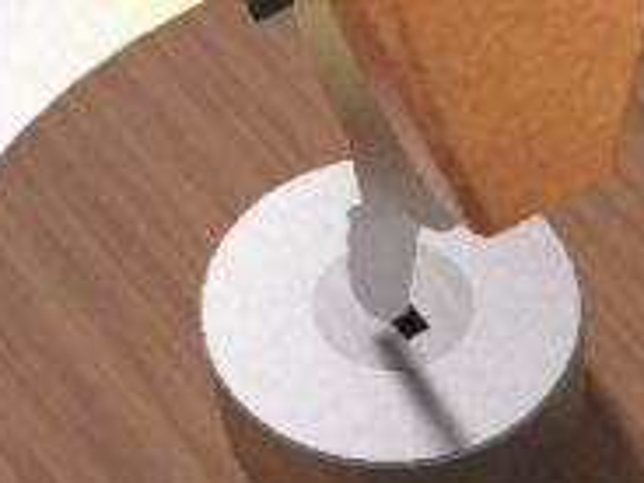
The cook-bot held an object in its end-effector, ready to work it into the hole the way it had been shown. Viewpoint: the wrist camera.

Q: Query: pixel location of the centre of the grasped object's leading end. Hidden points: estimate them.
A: x=370, y=300

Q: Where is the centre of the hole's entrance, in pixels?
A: x=393, y=304

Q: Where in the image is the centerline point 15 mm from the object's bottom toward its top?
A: x=381, y=202

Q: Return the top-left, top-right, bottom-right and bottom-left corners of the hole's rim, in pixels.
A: x=354, y=280, x=379, y=266, x=432, y=327, x=406, y=342

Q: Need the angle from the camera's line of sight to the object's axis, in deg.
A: 26.9

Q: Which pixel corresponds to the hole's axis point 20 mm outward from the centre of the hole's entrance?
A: x=371, y=123

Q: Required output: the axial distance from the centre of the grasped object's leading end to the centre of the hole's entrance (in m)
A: 0.002

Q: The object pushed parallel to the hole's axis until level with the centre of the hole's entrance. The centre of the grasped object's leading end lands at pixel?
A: x=372, y=314

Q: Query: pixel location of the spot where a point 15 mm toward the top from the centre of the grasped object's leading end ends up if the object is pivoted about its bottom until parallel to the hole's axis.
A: x=352, y=166

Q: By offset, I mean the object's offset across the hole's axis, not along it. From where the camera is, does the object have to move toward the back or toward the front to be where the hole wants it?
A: back

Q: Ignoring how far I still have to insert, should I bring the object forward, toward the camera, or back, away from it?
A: I should bring it back.

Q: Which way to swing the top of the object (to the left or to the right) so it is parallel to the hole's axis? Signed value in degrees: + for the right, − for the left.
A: -6.4

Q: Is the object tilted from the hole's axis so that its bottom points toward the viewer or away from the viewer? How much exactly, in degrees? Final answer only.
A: 11.9 deg away

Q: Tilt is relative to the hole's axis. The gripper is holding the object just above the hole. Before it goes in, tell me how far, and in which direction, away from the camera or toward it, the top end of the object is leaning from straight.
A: 11.9 degrees, toward the camera

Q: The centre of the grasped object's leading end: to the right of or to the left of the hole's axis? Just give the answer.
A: Left

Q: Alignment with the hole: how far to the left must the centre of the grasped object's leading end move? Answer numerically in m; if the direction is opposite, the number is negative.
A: -0.002
